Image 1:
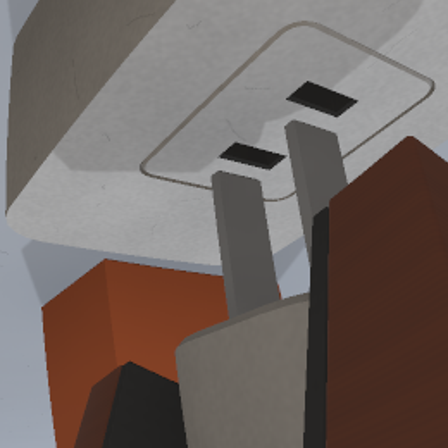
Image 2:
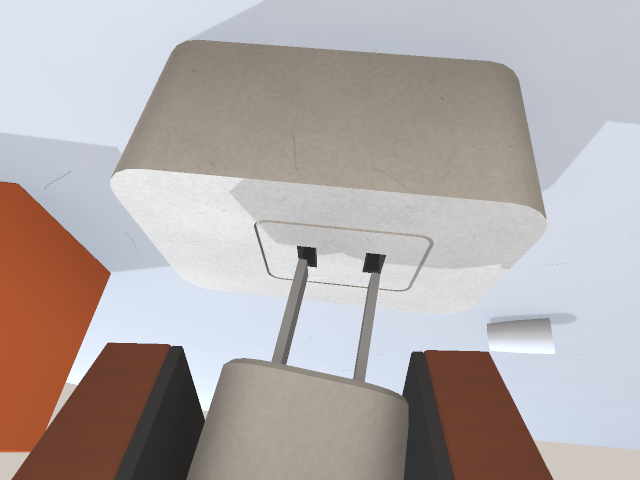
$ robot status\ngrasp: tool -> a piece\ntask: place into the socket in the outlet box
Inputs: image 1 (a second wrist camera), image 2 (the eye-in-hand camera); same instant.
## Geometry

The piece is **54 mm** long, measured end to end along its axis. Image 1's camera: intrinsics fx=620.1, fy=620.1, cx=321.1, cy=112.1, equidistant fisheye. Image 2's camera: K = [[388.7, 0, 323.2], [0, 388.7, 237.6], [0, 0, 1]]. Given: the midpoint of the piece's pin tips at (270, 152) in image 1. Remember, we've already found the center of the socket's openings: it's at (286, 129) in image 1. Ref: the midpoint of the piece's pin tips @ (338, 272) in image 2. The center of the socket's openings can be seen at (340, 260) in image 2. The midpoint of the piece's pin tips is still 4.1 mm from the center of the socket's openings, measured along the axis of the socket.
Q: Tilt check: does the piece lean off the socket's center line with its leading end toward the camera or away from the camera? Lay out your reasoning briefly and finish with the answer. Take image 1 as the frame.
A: Leading end at (270, 152)
20 mm back along its center line: (301, 331)
If it were straight, that would be at (314, 325)
The difference has a component of 2.9 px away from the camera
At about 2.4 px/mm, that's 2.9 / 2.4 = 1.2 mm
Its back end leans asin(1.2 / 20) = 3° that way, so its leading end points toward the camera
Final answer: toward
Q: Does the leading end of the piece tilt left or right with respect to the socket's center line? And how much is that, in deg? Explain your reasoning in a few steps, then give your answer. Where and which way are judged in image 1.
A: Leading end at (270, 152)
20 mm back along its center line: (301, 331)
If it were straight, that would be at (314, 325)
The difference has a component of 13.9 px left
At about 10.23 px/mm, that's 13.9 / 10.23 = 1.4 mm
Its back end leans asin(1.4 / 20) = 4° that way, so its leading end points right
Final answer: right, 4°
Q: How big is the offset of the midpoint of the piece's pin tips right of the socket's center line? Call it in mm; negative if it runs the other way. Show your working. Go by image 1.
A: Leading end at (270, 152), socket at (286, 129)
Gap along the axis ≈ 4.1 mm
Pushed straight in, it lands at (263, 123)
Its miss has a component of 20.4 px left
Scale that way ≈ 8.63 px/mm
Offset = 20.4 / 8.63 = 2.4 mm
Final answer: -2.4
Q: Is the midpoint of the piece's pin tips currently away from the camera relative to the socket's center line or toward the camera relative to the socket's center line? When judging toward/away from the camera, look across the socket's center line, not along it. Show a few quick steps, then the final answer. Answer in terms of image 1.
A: Image 1: leading end at (270, 152), socket at (286, 129)
Image 2: leading end at (338, 272), socket at (340, 260)
Let g be the gap along the axis, d the offset away from image 1's camera, and s the offset to the right in image 1
s ≈ -2.4 mm
In image 1 it looks 2.0 mm out along the axis: 0.85 g + 0.53 d + 0.01 s = 2.0
In image 2 it looks -0.1 mm across the axis (right is positive): -0.66 d + 0.75 s = -0.1
Solving: g = 4.0 mm, d = -2.6 mm
Final answer: toward
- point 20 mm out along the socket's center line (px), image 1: (329, 289)
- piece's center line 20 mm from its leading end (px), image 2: (314, 388)
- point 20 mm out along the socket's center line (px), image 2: (329, 368)
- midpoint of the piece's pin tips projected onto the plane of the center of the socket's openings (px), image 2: (340, 252)
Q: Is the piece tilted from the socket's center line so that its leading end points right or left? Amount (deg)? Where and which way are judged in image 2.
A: right, 5°
